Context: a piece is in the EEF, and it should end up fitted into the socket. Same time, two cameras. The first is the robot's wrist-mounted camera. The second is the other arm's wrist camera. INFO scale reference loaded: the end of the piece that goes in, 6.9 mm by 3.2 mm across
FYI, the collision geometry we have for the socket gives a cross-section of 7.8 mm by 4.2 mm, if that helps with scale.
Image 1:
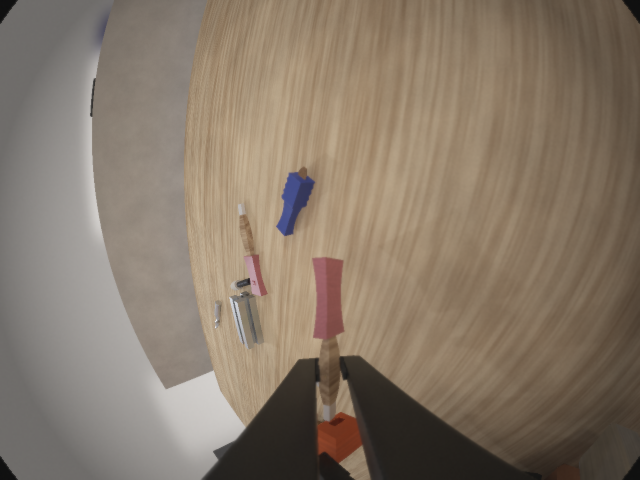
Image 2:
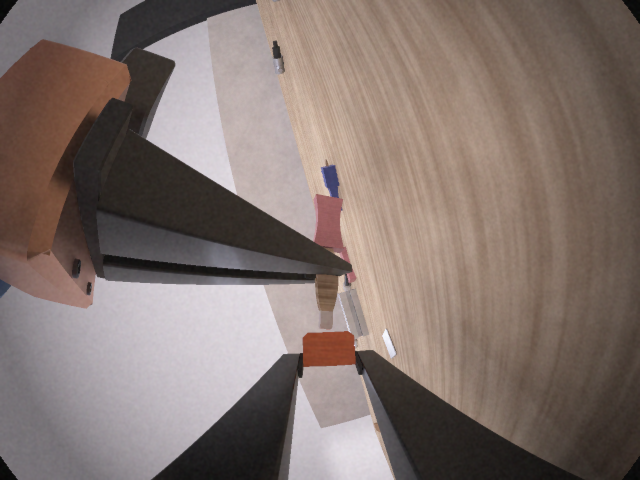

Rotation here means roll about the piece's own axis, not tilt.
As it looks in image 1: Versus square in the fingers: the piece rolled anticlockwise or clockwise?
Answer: clockwise
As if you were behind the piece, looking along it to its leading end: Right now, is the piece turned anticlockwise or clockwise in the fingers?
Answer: clockwise
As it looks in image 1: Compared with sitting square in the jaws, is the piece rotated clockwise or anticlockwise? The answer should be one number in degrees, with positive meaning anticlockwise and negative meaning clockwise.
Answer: -31.5
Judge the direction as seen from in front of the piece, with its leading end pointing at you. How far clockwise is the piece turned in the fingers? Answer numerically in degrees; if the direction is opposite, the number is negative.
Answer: -31.5
